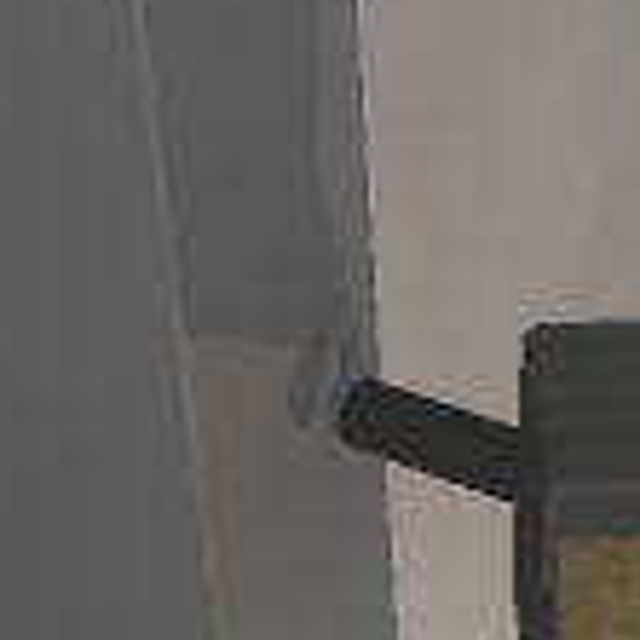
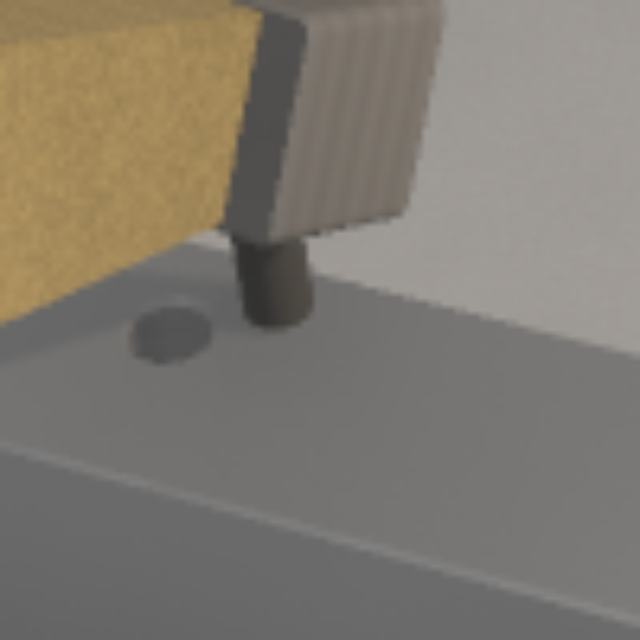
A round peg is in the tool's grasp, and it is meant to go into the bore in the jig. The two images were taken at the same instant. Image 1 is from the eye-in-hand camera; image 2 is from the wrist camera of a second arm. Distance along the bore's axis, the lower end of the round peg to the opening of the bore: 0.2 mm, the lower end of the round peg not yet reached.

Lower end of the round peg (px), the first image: (352, 409)
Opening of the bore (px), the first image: (314, 377)
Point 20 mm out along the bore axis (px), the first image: (612, 478)
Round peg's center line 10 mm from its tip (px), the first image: (493, 458)
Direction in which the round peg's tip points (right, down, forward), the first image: [-0.85, -0.30, 0.43]
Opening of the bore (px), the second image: (169, 329)
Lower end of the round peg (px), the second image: (279, 310)
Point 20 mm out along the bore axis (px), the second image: (124, 90)
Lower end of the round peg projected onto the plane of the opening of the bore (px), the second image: (280, 312)
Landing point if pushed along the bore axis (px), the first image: (350, 408)
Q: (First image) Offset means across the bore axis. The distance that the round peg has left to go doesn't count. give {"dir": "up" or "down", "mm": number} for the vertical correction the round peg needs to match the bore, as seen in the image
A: {"dir": "up", "mm": 1.1}
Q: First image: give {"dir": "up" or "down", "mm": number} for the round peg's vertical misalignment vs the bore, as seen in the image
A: {"dir": "down", "mm": 1.1}
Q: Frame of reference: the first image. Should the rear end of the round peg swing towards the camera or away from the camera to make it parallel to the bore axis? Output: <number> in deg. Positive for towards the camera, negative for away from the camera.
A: 0
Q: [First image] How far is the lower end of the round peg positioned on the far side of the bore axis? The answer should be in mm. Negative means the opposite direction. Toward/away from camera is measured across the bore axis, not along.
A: 7.1
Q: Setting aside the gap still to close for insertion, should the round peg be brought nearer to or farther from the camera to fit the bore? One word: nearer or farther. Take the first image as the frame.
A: nearer
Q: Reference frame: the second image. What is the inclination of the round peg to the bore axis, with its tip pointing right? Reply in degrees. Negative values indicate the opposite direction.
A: 0
